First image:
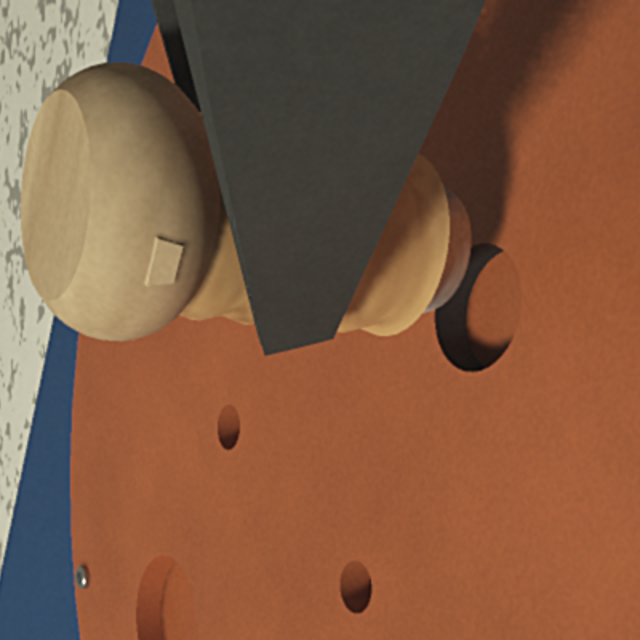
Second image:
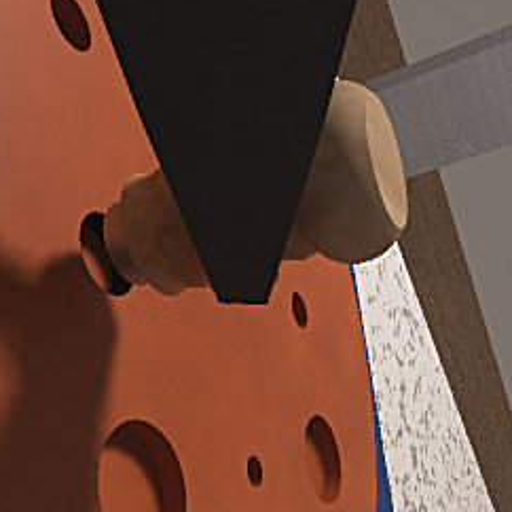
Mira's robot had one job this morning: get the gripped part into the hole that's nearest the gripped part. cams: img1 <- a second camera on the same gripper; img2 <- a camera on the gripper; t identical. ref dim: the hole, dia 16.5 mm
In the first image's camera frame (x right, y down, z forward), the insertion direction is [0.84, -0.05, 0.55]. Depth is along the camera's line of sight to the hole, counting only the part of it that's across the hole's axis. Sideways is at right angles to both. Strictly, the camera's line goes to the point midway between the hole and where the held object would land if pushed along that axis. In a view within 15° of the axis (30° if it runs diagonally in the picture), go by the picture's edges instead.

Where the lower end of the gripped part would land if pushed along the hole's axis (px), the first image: [485, 258]
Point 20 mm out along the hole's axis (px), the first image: [353, 293]
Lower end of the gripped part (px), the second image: [128, 245]
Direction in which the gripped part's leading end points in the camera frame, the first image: [0.85, -0.05, 0.53]
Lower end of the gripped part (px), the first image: [432, 250]
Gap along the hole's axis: 9.0 mm
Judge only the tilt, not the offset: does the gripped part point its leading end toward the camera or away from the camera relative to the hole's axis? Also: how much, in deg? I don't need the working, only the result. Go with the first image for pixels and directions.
1 degree toward
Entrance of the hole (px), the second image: [108, 254]
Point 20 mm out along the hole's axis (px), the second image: [194, 224]
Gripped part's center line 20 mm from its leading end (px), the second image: [223, 215]
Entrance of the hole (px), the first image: [476, 308]
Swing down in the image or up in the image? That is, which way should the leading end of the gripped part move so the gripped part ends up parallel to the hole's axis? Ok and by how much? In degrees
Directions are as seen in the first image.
1 degree down
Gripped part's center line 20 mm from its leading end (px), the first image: [296, 231]
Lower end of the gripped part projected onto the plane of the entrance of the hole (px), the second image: [90, 258]
